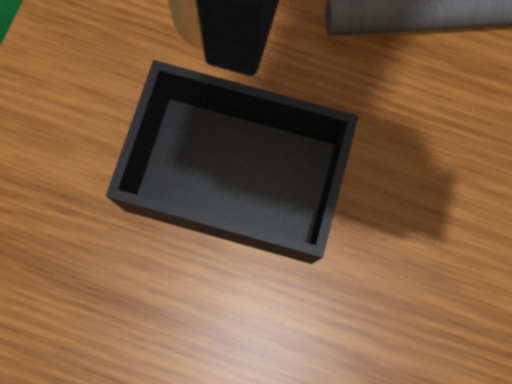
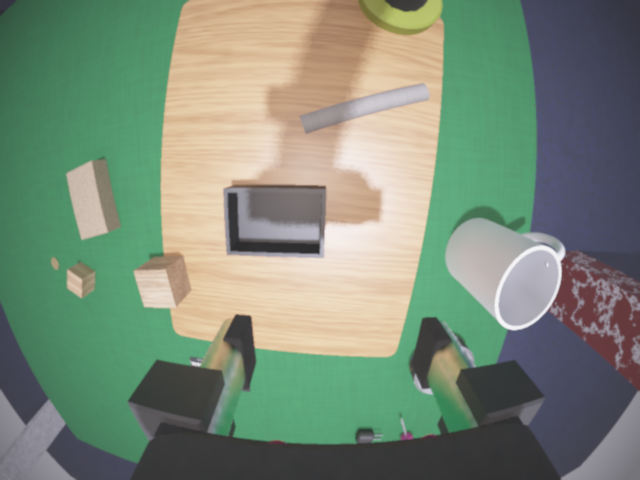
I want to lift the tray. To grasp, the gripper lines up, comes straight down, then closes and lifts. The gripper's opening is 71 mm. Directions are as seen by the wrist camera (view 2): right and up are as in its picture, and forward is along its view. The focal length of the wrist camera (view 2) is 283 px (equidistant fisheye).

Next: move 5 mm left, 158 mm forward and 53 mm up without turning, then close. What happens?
It's held firmly, and lifts cleanly.
